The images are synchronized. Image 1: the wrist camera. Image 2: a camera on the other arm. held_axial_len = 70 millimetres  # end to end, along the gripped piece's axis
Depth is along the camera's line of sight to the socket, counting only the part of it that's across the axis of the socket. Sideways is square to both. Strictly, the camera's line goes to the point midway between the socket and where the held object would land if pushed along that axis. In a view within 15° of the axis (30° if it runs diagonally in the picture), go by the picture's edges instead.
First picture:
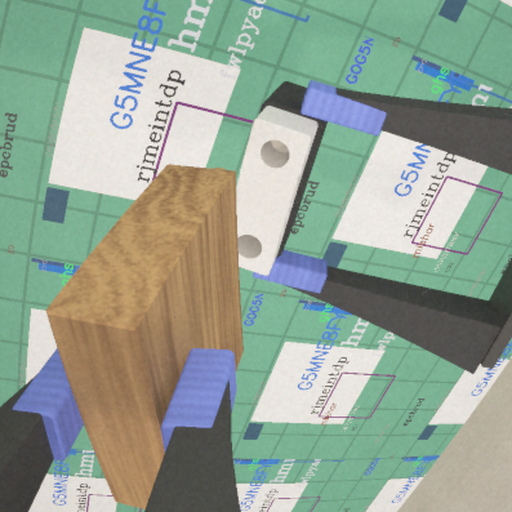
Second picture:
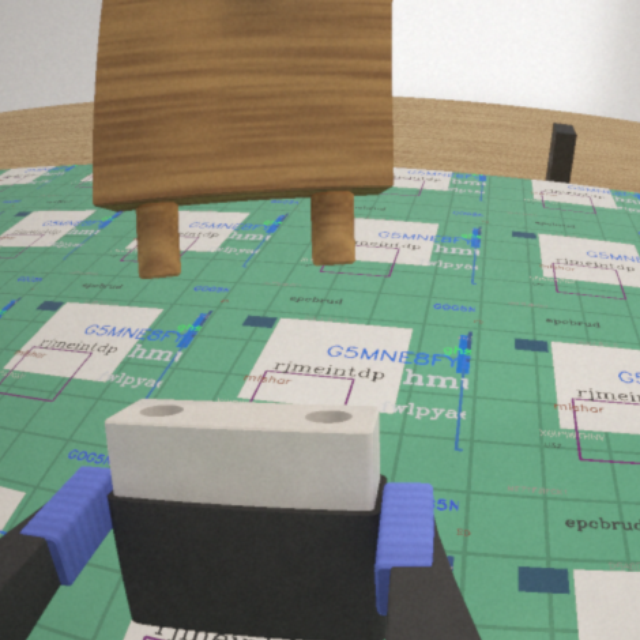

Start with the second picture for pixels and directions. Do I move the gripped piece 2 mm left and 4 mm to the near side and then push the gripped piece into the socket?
No. Tilt the gripped piece's tail end 3 degrees right, pivoting on its tip. Twist it 14 degrees clockwise, as seen from its tail end. Then make that move, and guide it straight in.
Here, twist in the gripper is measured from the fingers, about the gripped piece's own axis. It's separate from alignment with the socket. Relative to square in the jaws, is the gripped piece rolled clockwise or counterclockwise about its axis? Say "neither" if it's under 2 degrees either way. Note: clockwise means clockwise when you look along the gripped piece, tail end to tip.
neither
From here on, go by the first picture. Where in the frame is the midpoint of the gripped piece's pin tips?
(223, 237)
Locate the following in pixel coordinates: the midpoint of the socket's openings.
(261, 202)
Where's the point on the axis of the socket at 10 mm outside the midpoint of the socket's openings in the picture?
(253, 216)
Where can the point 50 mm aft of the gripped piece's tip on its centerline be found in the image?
(156, 361)
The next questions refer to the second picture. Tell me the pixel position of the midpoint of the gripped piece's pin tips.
(246, 270)
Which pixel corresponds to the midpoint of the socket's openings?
(241, 413)
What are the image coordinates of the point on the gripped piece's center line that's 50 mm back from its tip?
(246, 19)
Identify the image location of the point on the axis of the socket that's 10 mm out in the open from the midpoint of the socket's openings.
(239, 361)
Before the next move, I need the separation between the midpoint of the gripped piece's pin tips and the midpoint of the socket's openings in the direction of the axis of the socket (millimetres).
27 mm
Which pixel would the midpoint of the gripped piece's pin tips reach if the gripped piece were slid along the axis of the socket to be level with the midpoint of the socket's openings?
(249, 407)
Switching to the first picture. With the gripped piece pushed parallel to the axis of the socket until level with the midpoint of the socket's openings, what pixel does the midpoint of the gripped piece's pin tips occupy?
(247, 197)
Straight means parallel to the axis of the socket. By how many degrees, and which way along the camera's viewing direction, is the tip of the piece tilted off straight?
3° toward the camera
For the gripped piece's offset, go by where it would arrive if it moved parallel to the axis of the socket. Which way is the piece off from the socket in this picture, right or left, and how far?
Left, 4 mm
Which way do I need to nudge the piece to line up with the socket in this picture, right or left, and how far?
Right, 4 mm
